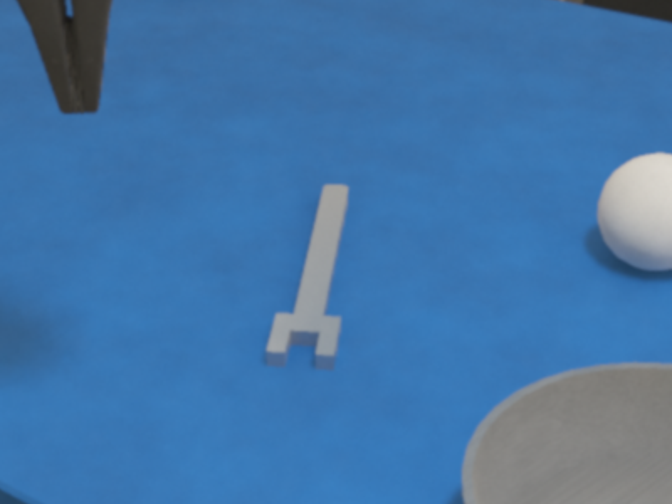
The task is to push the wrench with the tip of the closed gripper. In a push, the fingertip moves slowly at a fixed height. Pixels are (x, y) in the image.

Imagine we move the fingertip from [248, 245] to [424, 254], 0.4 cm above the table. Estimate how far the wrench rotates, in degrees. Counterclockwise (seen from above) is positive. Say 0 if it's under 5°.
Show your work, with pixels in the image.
In the image, it goes mostly right.
The center of mass is at [318, 274].
The push's line passes above the center of mass.
Pushing right, above the center of mass, turns it clockwise.
Answer: -43
